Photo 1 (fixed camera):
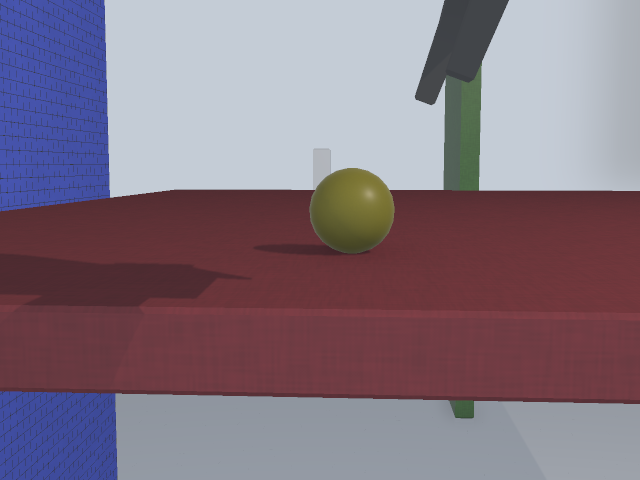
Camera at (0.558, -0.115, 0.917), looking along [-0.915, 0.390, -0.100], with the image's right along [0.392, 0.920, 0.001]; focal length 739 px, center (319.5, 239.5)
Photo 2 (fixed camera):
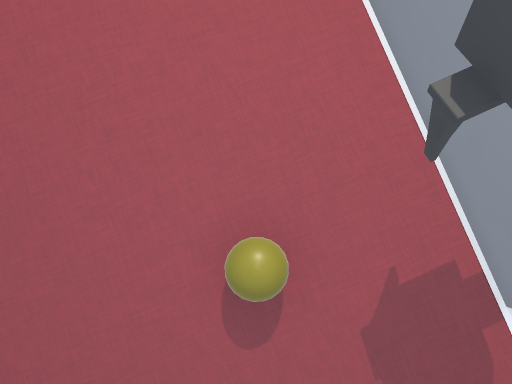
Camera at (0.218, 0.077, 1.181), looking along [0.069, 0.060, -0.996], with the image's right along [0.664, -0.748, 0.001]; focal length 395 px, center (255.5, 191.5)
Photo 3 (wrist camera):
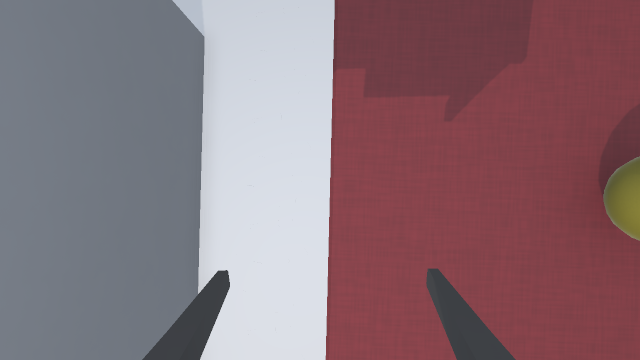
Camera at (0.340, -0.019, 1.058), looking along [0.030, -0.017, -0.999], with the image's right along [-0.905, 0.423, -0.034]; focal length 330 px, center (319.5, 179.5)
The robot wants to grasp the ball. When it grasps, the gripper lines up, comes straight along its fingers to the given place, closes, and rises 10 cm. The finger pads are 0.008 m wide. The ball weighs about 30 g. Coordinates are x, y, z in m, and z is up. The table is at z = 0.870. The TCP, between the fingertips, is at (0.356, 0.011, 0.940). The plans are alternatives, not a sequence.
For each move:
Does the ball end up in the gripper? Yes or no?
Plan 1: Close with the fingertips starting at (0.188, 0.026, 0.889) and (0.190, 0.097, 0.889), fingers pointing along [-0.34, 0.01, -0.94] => Yes
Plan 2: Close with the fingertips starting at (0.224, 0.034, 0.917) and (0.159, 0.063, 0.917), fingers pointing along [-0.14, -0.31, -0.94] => No
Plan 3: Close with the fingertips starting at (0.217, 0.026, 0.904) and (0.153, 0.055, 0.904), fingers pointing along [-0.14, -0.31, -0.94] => No
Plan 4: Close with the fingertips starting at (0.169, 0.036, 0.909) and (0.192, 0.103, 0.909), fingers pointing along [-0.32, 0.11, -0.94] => No
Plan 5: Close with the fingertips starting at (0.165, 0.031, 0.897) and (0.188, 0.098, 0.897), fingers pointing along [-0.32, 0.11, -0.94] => No
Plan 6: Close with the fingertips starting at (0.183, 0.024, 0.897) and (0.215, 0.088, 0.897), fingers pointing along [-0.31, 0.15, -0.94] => Yes
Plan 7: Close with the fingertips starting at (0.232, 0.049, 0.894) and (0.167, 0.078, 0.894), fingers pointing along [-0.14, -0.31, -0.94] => Yes
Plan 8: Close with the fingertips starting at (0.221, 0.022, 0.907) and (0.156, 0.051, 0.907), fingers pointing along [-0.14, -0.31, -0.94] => No
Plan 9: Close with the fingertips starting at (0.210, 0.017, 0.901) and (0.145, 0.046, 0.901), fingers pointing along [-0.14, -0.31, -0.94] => No
